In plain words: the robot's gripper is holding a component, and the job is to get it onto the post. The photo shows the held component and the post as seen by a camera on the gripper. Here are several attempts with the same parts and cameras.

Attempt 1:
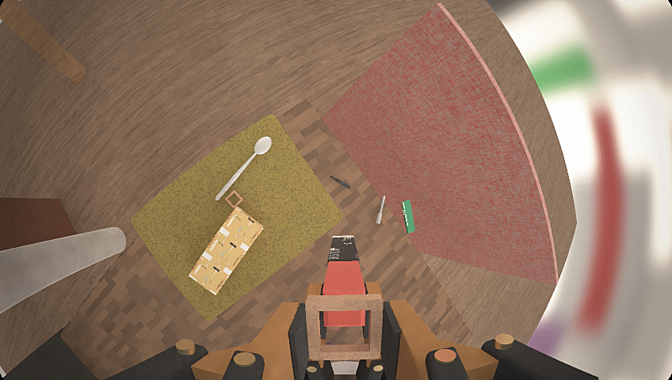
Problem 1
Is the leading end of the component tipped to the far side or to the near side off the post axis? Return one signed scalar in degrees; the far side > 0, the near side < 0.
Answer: 0

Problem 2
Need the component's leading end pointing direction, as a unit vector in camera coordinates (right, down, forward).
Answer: [0.03, 0.03, 1.00]

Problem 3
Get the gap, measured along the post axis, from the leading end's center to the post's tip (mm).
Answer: 11 mm

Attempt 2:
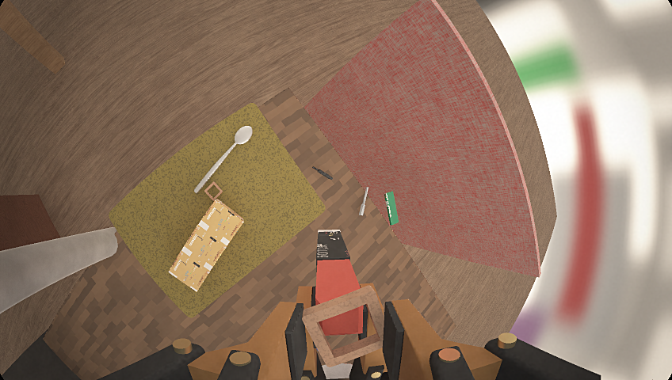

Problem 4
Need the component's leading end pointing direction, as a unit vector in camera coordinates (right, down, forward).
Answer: [-0.16, -0.01, 0.99]

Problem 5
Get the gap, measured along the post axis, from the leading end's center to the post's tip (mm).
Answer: 2 mm

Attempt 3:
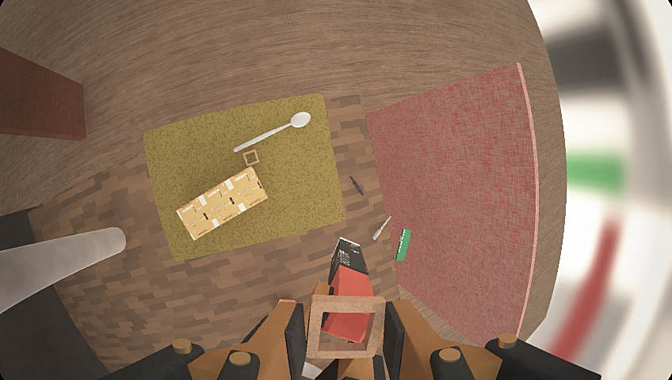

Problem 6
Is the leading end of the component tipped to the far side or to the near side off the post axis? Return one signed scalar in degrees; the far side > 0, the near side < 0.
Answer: -6

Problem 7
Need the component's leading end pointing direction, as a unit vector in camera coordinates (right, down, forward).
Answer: [-0.13, -0.08, 0.99]

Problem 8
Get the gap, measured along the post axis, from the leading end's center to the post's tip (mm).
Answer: 6 mm

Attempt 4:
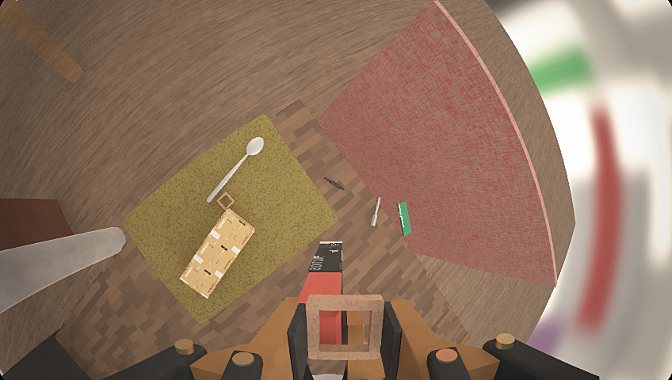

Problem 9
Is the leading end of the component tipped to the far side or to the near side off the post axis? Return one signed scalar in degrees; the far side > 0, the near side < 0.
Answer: 0

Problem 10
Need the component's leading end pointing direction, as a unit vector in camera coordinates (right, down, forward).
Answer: [0.01, 0.03, 1.00]

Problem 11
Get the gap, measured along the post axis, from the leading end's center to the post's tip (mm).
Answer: 0 mm

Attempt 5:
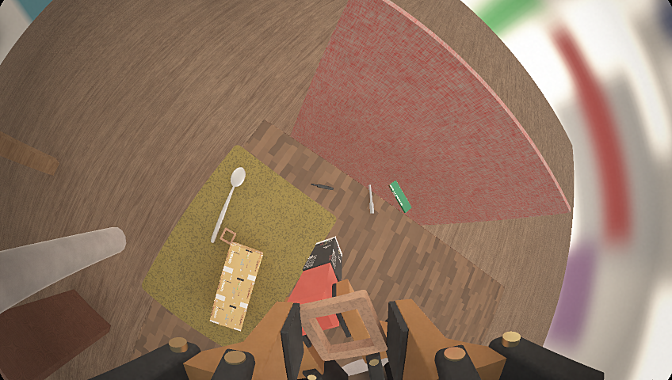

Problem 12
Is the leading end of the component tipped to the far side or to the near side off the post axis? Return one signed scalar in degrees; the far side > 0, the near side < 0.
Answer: -10

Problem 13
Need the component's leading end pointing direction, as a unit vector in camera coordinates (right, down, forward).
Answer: [0.18, -0.13, 0.98]

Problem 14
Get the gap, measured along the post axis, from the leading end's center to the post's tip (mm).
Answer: 12 mm

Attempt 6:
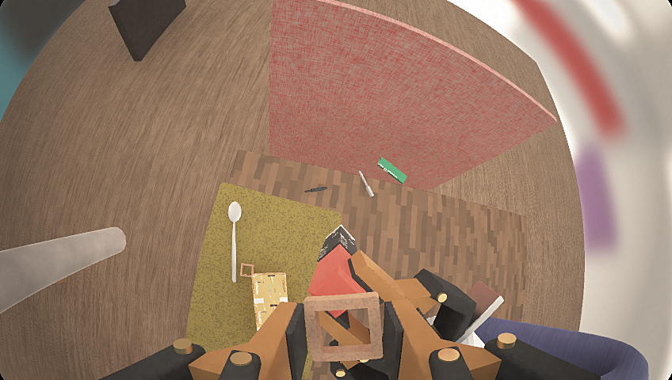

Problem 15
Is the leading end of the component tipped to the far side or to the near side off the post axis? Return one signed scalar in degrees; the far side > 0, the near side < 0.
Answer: 3

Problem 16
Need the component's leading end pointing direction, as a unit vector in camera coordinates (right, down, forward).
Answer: [0.11, 0.08, 0.99]

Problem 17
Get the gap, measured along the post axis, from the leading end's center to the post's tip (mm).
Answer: 13 mm
